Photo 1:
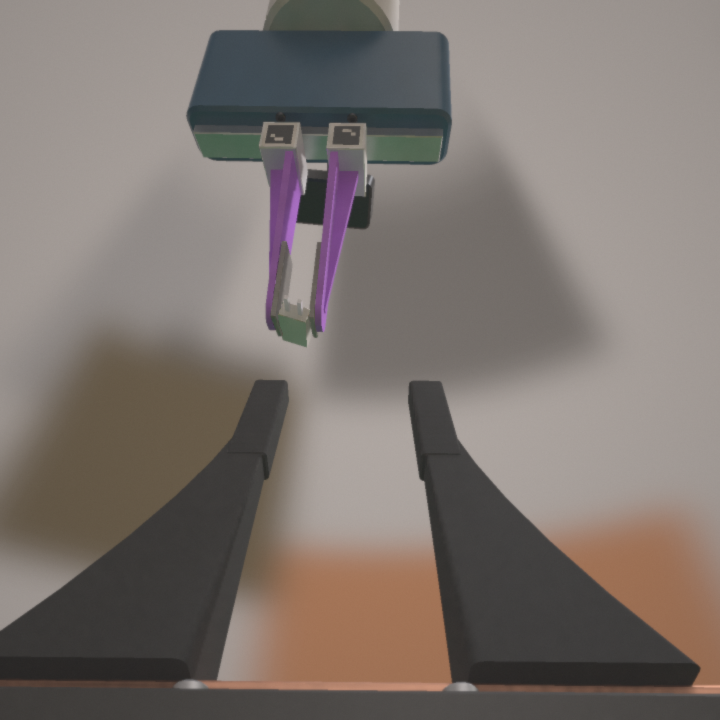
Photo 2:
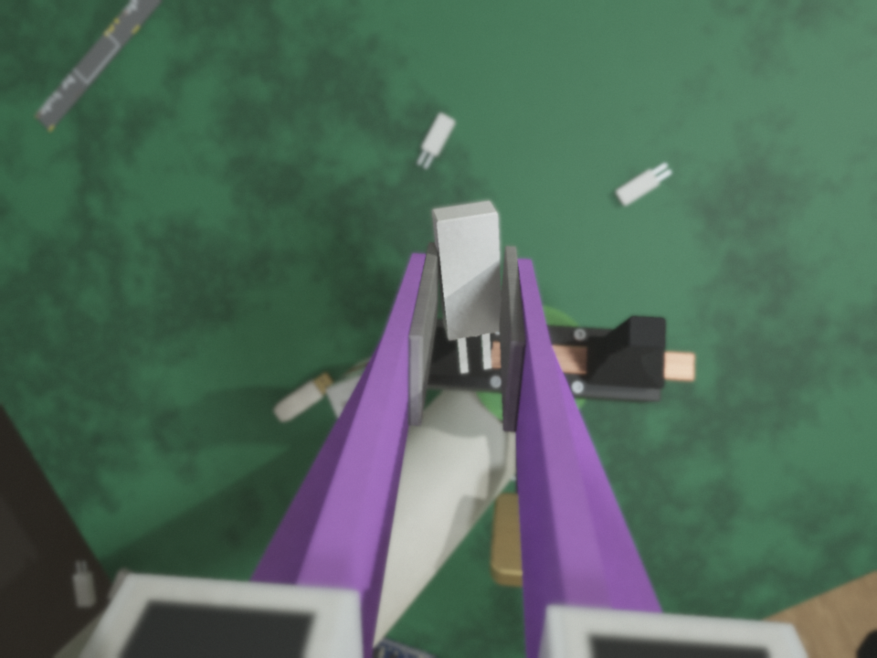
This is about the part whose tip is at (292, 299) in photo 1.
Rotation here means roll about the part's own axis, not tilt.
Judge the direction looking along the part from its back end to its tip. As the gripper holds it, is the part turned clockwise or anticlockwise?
Anticlockwise
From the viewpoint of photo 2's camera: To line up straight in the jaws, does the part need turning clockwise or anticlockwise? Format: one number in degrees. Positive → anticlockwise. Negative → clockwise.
-13
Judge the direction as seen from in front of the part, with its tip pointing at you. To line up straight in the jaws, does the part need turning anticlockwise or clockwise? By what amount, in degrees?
Anticlockwise, 13 degrees
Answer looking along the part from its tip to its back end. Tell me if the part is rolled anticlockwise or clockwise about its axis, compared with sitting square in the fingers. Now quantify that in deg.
Clockwise, 13 degrees
